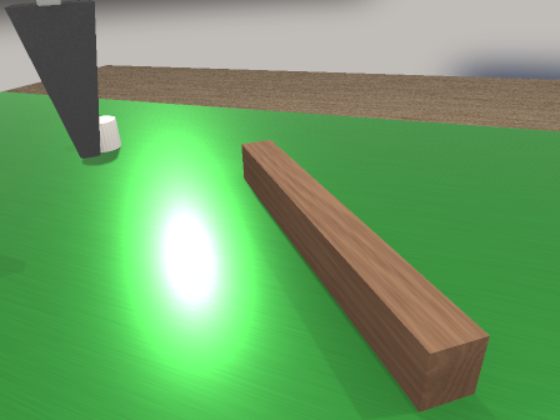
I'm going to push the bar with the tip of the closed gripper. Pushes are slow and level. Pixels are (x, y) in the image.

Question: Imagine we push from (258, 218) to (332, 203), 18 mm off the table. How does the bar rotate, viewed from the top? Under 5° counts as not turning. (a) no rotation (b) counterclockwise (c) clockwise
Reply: c
